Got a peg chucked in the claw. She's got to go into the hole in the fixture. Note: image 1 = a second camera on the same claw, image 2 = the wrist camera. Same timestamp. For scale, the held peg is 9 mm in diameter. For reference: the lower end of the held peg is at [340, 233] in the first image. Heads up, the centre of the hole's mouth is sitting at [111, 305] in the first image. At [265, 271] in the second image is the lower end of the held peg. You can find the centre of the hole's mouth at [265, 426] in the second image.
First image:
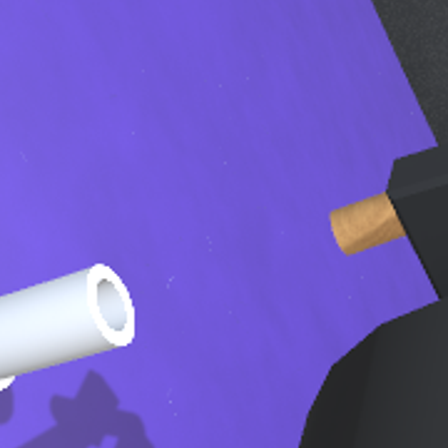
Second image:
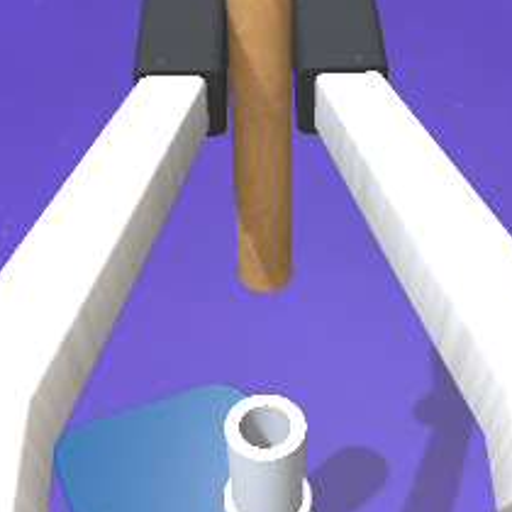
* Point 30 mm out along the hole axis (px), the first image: [238, 264]
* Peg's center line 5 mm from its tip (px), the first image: [364, 224]
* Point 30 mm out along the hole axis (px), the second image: [262, 345]
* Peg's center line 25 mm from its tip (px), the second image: [262, 164]
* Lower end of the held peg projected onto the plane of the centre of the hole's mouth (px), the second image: [269, 426]
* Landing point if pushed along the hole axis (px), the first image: [113, 308]
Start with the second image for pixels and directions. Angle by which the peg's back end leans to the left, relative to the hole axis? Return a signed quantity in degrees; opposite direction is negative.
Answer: 0.0
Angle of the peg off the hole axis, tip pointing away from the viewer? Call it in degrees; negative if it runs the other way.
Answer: 0.0
